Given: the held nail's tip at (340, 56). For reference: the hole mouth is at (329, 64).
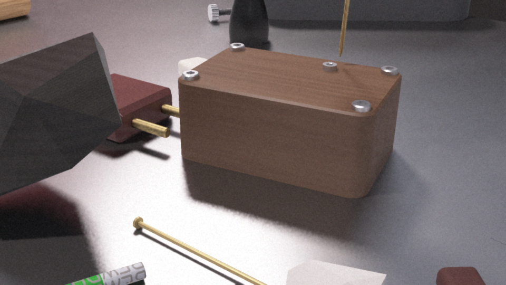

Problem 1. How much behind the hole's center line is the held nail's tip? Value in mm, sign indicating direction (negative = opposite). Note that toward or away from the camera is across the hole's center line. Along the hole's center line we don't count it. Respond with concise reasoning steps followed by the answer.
Tip at (340, 56), hole at (329, 64)
Gap along the axis ≈ 1.3 mm
Pushed straight in, it lands at (339, 59)
Its miss has a component of 4.8 px away from the viewer
Scale that way ≈ 0.78 px/mm
Offset = 4.8 / 0.78 = 6.2 mm
So: 6.2
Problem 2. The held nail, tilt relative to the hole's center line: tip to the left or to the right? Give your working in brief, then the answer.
Tip at (340, 56)
20 mm back along its center line: (346, 10)
If it were straight, that would be at (343, 8)
The difference has a component of 2.3 px to the right
At about 2.55 px/mm, that's 2.3 / 2.55 = 0.9 mm
Its back end leans asin(0.9 / 20) = 3° that way, so its tip points to the left
So: Left
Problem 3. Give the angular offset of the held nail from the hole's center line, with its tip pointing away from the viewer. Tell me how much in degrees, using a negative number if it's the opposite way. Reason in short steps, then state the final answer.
If it were straight, the held nail would be seen about 72° from end-on
It's seen about 65° from end-on
Its back end leans 72 - 65 = 7° toward the viewer, so its tip points away from the viewer
So: 7
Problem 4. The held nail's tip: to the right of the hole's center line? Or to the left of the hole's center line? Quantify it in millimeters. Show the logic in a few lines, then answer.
Tip at (340, 56), hole at (329, 64)
Gap along the axis ≈ 1.3 mm
Pushed straight in, it lands at (339, 59)
Its miss has a component of 9.7 px to the right
Scale that way ≈ 2.47 px/mm
Offset = 9.7 / 2.47 = 3.9 mm
So: 3.9 mm right
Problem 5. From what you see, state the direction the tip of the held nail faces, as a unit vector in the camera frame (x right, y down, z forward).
[-0.04, 0.84, 0.55]
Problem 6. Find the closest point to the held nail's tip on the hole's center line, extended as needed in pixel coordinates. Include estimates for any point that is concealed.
(330, 60)
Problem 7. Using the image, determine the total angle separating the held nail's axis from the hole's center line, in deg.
7
